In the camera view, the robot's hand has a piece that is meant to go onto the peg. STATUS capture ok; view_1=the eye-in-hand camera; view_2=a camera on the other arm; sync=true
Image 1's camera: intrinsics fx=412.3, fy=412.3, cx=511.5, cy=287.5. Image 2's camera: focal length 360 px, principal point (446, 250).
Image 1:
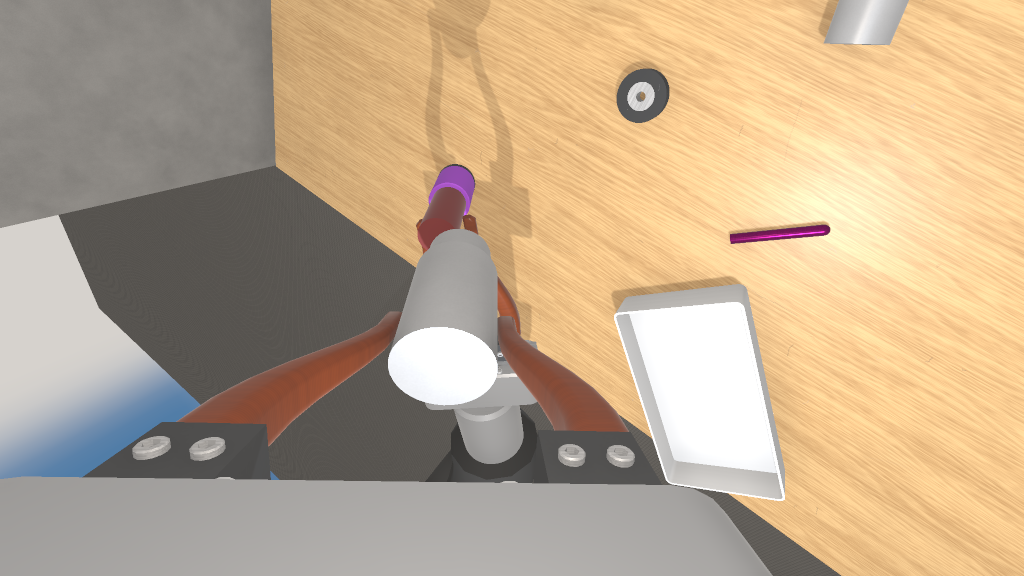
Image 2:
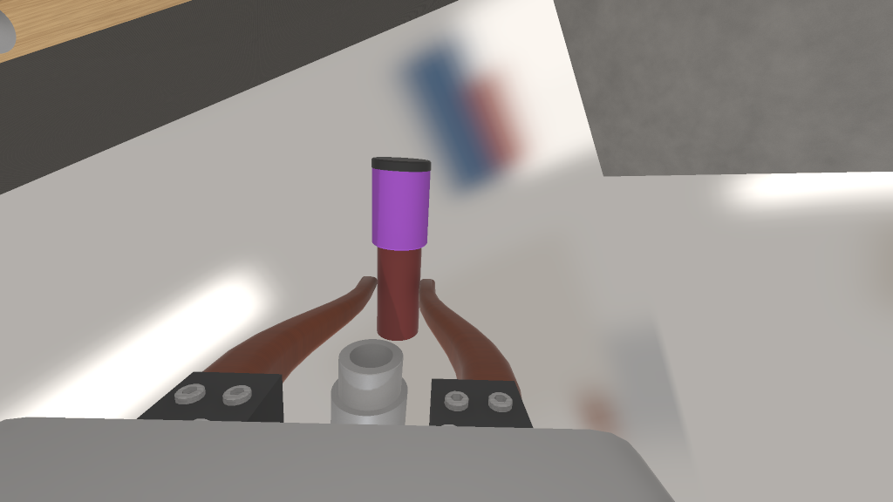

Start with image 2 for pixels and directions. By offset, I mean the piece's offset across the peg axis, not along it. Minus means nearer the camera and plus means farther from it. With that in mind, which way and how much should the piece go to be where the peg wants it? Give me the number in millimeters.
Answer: +5.5 mm

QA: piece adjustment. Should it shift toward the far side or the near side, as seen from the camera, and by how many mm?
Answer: Far side, 5.5 mm

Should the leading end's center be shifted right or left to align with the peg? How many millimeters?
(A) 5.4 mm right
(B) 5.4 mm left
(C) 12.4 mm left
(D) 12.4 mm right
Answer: D

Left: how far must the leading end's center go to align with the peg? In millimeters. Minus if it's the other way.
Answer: -12.4

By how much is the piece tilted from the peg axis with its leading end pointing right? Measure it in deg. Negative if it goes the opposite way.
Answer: 2
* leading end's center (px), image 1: (460, 256)
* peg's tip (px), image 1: (437, 236)
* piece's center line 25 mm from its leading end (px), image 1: (455, 284)
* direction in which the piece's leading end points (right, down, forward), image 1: [-0.03, -0.56, 0.82]
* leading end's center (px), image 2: (371, 355)
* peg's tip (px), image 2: (397, 329)
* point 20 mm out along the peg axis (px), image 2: (396, 364)
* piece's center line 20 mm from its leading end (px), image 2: (370, 390)
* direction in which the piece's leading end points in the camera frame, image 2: [0.09, -0.96, -0.28]
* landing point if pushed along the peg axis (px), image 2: (371, 336)
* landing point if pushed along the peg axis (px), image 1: (462, 246)
